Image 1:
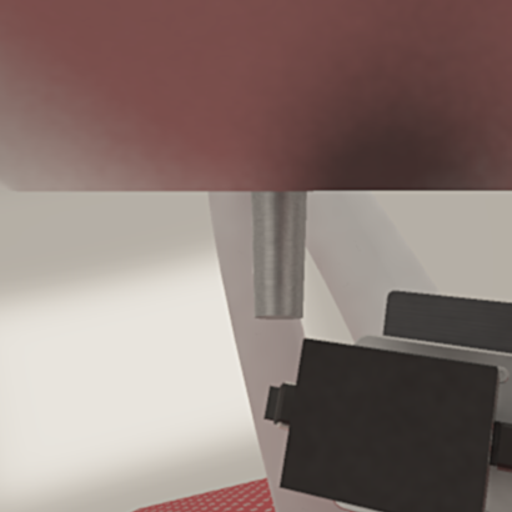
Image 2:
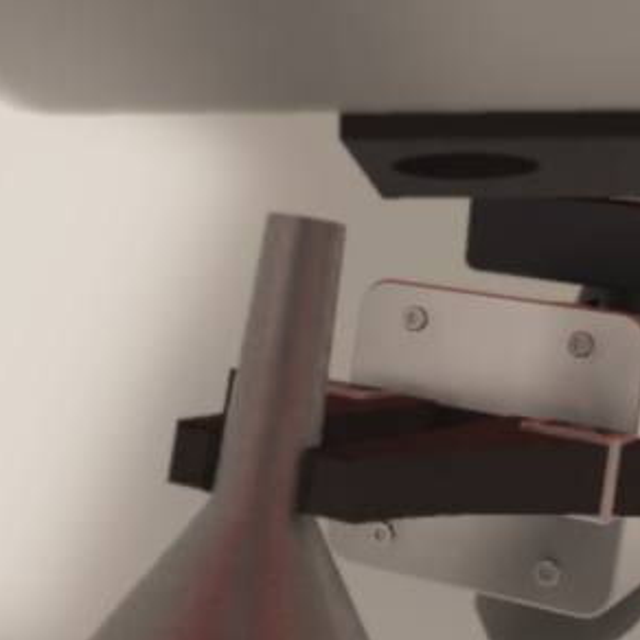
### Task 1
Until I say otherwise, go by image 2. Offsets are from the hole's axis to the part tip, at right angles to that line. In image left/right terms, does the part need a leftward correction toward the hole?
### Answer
No
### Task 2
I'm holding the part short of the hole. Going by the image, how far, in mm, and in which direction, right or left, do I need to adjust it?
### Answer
19.2 mm, right
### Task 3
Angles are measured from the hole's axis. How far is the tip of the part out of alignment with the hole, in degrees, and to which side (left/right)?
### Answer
9 degrees, right
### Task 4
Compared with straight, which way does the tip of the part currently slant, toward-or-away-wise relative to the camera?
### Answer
Toward the camera
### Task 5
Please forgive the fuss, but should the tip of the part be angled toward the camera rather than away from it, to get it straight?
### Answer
No
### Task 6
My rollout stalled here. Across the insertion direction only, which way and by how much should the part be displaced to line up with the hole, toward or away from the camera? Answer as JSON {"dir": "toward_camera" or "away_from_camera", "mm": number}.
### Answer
{"dir": "toward_camera", "mm": 17.5}
